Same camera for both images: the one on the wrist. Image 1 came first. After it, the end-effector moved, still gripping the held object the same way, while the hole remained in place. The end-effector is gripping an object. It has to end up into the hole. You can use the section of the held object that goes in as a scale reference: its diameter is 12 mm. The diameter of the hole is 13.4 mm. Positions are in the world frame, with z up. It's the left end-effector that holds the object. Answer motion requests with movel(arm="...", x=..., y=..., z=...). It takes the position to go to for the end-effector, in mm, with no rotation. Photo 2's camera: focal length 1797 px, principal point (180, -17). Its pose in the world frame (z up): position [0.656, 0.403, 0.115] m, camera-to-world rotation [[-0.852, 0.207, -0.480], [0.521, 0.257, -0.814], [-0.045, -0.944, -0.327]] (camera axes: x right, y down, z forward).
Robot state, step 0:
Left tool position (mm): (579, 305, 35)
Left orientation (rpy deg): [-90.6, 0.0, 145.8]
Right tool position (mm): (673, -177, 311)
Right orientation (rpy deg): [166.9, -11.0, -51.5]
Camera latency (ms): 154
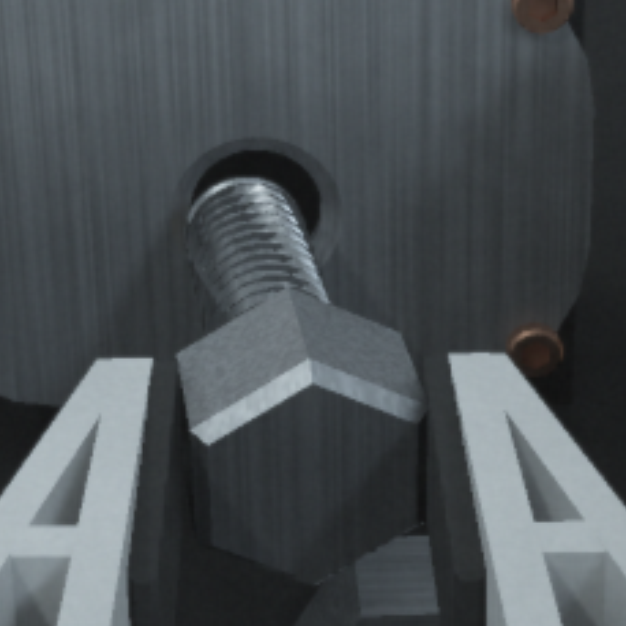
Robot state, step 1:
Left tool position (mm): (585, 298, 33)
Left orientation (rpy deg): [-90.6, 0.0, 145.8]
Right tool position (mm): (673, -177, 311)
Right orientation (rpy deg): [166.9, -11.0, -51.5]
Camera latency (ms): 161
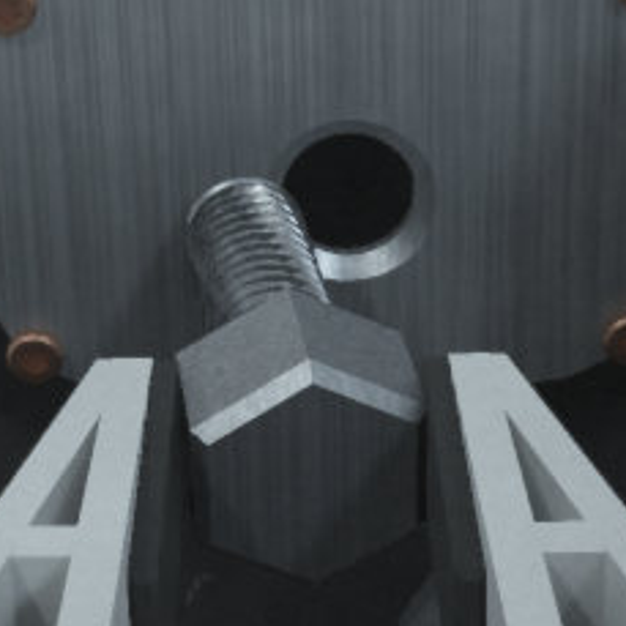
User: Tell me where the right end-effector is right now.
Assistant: (673, -177, 311)
